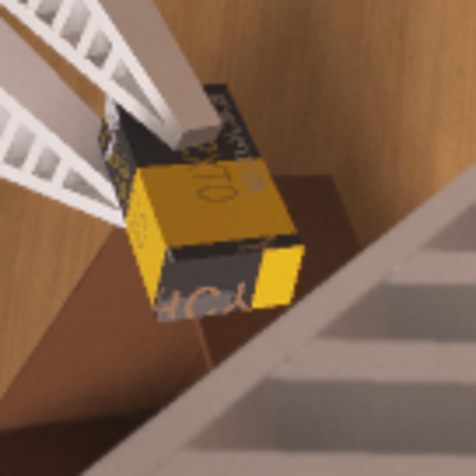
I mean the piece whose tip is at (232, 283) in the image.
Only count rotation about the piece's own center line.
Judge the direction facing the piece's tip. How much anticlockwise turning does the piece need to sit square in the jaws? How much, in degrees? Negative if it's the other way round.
-10
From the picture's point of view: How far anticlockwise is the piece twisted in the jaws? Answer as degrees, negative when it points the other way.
10
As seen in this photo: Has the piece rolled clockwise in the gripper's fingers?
no
